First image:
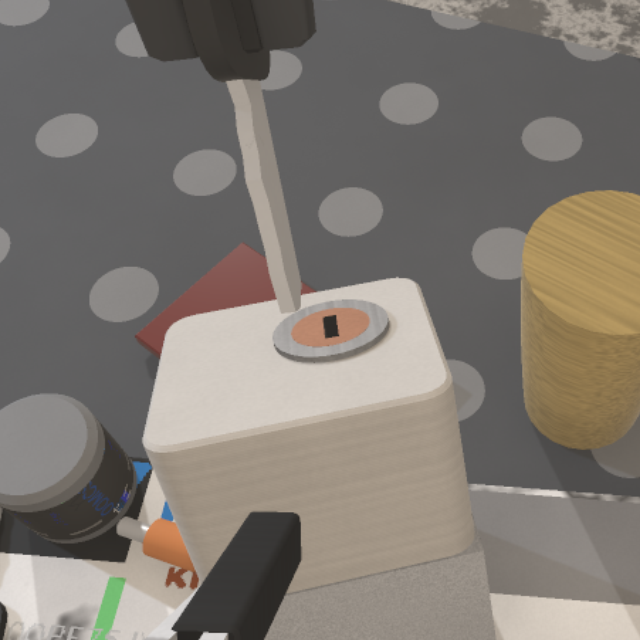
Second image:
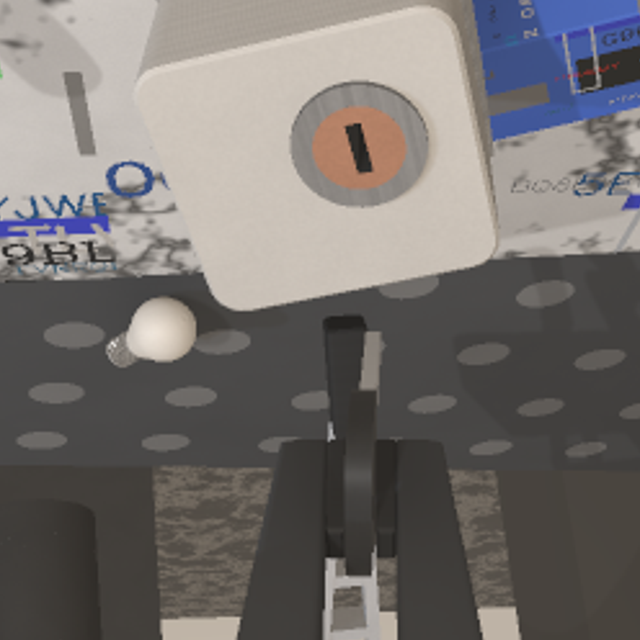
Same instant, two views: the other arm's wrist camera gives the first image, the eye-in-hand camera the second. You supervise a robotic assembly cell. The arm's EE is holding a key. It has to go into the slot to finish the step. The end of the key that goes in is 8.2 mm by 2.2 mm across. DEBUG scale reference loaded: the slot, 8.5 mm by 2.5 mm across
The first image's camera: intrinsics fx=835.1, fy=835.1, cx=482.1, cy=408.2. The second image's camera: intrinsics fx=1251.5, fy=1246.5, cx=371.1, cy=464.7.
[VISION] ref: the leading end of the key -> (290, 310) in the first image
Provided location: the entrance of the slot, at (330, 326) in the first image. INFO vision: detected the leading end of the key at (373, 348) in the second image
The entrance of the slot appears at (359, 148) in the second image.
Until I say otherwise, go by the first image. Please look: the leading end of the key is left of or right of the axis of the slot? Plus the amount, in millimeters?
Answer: Left, 5.5 mm

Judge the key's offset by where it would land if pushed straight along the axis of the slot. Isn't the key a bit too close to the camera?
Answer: Yes

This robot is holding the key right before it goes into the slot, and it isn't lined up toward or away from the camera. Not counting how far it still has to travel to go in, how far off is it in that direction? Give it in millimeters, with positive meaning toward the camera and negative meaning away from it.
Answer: +25.0 mm

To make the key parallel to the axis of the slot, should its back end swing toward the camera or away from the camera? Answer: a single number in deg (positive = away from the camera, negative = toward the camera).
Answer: -15

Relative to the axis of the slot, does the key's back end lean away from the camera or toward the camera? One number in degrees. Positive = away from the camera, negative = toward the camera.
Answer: +15

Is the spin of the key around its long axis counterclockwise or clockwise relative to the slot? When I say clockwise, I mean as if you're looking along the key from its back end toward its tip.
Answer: Clockwise

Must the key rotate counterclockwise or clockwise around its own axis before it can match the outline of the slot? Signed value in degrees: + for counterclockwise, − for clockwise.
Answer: +14

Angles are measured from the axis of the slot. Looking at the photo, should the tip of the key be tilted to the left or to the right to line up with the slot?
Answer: To the right.

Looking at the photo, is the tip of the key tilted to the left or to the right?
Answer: To the left.
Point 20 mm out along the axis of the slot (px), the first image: (306, 221)
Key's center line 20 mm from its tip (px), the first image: (260, 167)
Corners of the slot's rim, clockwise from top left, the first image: (322, 317), (335, 314), (339, 336), (325, 338)
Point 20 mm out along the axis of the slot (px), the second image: (358, 222)
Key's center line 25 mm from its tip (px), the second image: (367, 422)
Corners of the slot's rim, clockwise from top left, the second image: (344, 125), (360, 122), (373, 170), (358, 174)
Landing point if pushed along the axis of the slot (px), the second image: (373, 285)
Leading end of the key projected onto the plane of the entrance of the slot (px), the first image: (315, 405)
